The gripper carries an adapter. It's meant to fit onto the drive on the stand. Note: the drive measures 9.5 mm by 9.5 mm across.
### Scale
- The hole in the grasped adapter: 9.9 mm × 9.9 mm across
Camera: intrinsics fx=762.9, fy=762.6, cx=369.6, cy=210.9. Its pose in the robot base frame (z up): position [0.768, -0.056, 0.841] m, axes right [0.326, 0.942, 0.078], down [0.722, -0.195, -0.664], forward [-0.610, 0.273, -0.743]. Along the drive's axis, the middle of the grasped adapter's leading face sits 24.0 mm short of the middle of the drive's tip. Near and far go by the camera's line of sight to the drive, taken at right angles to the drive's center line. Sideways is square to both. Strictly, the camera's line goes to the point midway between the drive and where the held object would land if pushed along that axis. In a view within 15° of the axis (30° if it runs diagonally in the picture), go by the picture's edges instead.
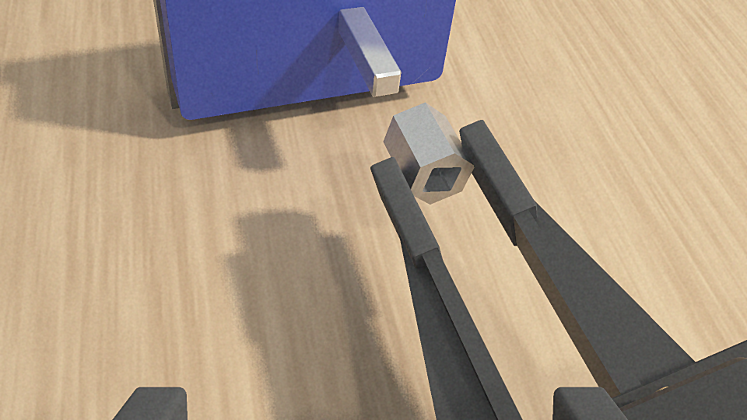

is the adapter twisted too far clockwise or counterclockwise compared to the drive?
clockwise

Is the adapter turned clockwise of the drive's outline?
Yes.

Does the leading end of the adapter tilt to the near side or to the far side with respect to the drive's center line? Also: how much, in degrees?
0°

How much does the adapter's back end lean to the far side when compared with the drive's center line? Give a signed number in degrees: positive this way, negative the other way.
0

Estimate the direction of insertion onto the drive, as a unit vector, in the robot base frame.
[-1.00, 0.00, 0.00]

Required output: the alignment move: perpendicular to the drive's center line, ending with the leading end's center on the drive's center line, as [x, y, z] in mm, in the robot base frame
[0.0, 0.1, -2.1]

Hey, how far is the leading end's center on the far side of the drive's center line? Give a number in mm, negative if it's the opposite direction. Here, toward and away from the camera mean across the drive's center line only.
-2

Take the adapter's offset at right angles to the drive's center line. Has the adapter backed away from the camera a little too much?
No

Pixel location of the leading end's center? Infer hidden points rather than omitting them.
(414, 128)

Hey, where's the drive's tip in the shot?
(387, 85)

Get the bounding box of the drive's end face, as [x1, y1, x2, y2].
[375, 74, 399, 96]

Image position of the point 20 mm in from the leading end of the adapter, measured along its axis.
(438, 172)

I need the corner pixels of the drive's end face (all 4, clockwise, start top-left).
(377, 77), (399, 74), (397, 93), (375, 96)

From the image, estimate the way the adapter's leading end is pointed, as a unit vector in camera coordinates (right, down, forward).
[-0.32, -0.72, 0.61]

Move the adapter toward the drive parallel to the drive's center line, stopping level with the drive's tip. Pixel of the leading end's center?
(387, 80)

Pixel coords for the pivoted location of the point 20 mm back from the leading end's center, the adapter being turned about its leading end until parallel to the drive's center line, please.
(438, 172)
